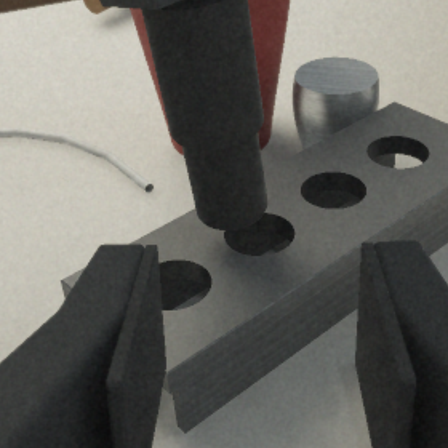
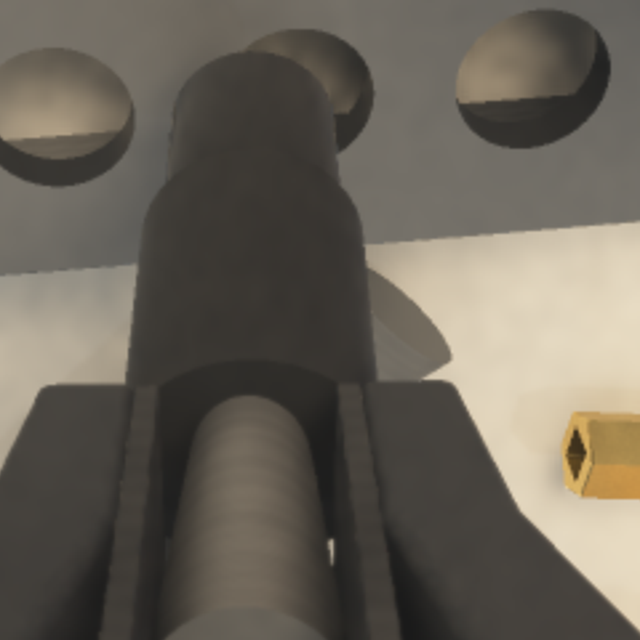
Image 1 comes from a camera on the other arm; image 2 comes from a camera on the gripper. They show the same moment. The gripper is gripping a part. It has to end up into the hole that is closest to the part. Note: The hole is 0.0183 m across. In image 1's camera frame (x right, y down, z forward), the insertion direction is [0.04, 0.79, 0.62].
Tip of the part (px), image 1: (232, 208)
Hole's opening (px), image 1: (259, 233)
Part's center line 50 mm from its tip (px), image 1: (197, 19)
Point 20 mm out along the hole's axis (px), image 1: (256, 168)
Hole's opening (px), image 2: (296, 100)
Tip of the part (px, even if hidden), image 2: (253, 121)
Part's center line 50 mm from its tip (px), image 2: (251, 410)
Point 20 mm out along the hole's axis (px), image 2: (316, 193)
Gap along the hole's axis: 9 mm
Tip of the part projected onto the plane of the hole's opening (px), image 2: (245, 80)
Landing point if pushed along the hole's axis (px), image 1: (234, 238)
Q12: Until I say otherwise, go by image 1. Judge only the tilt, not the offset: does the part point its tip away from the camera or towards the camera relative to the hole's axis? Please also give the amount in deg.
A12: Away, 2°
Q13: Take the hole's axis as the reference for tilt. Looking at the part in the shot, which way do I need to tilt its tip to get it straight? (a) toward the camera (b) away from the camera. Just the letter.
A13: a
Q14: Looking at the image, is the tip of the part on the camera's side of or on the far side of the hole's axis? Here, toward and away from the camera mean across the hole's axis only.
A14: Camera's side
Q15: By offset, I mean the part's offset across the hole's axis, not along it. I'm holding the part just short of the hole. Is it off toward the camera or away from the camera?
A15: It's off toward the camera.
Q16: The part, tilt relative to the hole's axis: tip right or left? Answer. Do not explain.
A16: Right
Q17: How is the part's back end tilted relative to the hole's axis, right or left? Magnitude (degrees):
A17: Left, 5°
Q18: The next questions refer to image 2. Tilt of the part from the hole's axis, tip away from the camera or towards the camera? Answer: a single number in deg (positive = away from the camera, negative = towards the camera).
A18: 2
